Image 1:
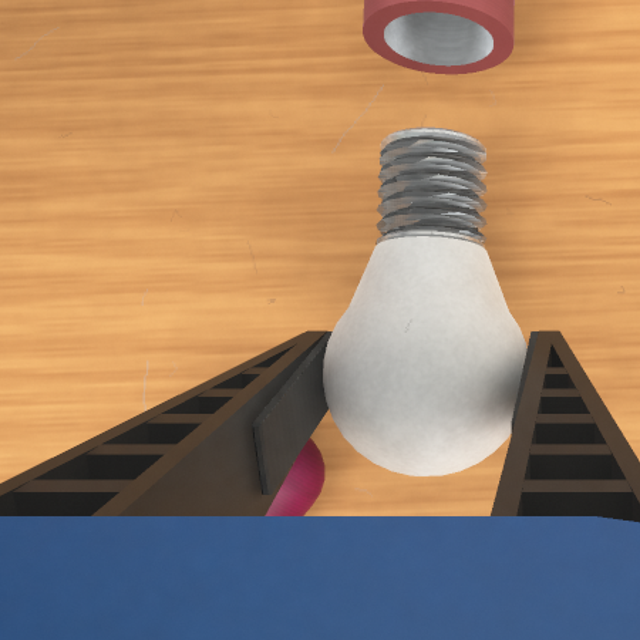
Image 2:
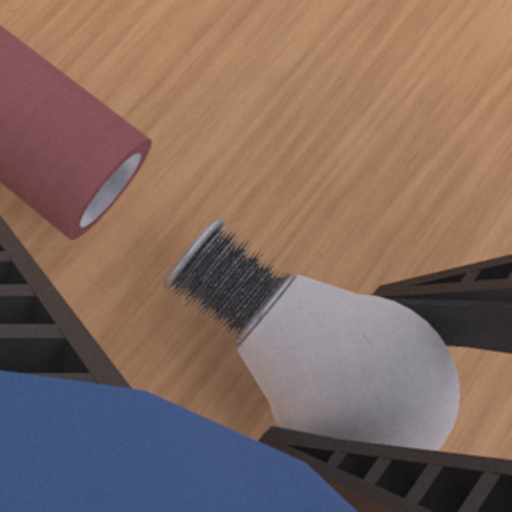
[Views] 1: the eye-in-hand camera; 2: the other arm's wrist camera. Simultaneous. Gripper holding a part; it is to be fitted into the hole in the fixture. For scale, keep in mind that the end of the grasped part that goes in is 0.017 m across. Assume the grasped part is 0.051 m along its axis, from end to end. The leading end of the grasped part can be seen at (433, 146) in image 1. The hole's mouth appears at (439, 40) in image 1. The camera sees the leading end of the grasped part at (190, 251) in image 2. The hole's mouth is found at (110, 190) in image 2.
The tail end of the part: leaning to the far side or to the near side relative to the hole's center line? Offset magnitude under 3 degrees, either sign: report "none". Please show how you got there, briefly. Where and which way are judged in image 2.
If it were straight, the part would be seen about 85° from end-on
It's seen about 86° from end-on
Its tail end leans 86 - 85 = 1° to the far side, so its leading end points to the near side
Final answer: none
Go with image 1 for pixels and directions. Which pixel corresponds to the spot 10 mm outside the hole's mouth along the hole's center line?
(437, 98)
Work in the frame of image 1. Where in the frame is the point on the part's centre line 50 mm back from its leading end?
(426, 466)
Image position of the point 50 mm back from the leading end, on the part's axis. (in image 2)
(430, 440)
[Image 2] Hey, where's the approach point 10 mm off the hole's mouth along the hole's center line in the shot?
(153, 223)
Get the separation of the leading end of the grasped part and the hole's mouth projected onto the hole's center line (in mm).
18.4 mm
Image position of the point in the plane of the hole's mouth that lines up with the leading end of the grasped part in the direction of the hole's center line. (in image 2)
(111, 188)
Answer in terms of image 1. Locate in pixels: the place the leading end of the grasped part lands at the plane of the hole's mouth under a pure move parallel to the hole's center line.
(437, 37)
